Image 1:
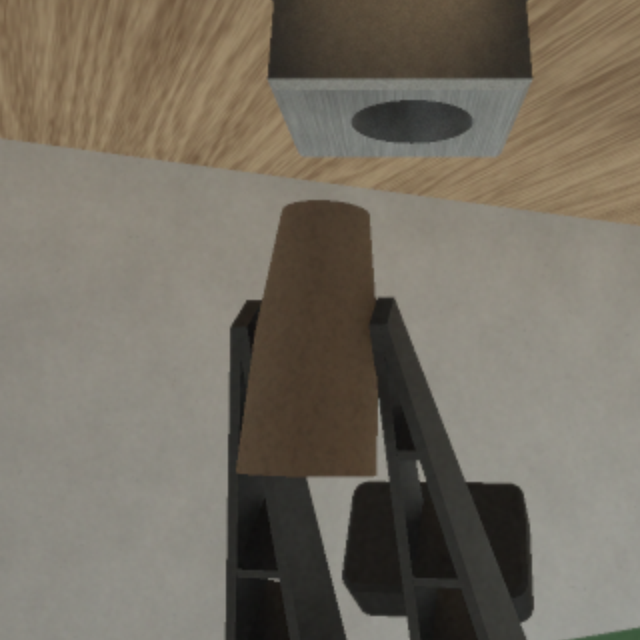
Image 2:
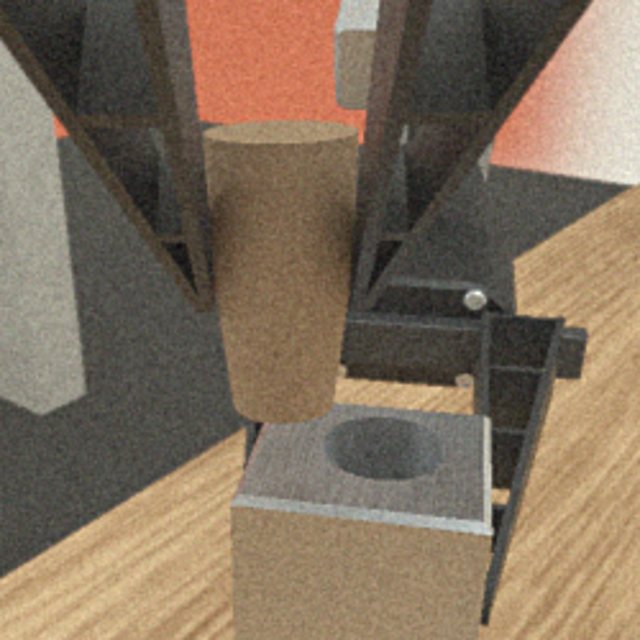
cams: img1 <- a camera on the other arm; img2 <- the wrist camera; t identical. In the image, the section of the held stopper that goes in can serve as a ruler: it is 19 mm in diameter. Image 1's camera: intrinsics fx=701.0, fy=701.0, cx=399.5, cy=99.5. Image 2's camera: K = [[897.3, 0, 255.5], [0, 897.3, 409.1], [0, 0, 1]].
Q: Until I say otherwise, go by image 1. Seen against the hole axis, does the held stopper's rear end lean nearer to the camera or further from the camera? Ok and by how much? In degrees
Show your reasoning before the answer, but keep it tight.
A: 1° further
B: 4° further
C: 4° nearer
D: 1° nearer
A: If it were straight, the held stopper would be seen about 77° from end-on
It's seen about 73° from end-on
Its rear end leans 77 - 73 = 4° nearer to the camera, so its tip points further from the camera
Answer: C

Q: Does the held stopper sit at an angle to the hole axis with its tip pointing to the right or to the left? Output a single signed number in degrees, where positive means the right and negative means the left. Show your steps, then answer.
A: Tip at (325, 213)
30 mm back along its center line: (311, 408)
If it were straight, that would be at (317, 409)
The difference has a component of 5.3 px to the left
At about 6.69 px/mm, that's 5.3 / 6.69 = 0.8 mm
Its rear end leans asin(0.8 / 30) = 2° that way, so its tip points to the right
Answer: 2

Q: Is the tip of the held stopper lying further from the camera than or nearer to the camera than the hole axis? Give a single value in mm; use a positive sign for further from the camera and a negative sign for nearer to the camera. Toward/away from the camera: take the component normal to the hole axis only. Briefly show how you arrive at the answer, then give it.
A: Image 1: tip at (325, 213), hole at (412, 123)
Image 2: tip at (283, 402), hole at (383, 446)
Let g be the gap along the axis, d the offset away from image 1's camera, and s the offset to the right in image 1
s ≈ -13.9 mm
In image 1 it looks 15.0 mm out along the axis: 0.94 g + 0.35 d + 0.02 s = 15.0
In image 2 it looks 5.5 mm out along the axis: 0.86 g - 0.51 d - 0.05 s = 5.5
Solving: g = 12.1 mm, d = 11.0 mm
Answer: 11.0

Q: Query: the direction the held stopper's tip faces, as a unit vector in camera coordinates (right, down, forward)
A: [0.02, -0.90, 0.44]

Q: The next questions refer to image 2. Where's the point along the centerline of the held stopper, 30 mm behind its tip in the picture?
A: (281, 197)

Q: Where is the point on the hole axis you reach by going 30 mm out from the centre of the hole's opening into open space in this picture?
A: (395, 269)

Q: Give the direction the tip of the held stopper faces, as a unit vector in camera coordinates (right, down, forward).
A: [0.02, 0.90, 0.43]

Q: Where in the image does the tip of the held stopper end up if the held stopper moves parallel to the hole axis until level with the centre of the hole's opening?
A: (283, 471)

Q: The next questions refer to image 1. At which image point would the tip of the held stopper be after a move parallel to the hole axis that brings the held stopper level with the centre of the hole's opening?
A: (328, 144)

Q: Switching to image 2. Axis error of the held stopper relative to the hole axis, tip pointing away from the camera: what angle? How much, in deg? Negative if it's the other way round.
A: -4

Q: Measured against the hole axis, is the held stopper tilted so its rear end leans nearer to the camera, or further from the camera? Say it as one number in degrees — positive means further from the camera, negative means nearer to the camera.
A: 4

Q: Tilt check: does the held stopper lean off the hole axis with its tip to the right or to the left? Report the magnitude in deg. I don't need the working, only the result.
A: Right, 1°
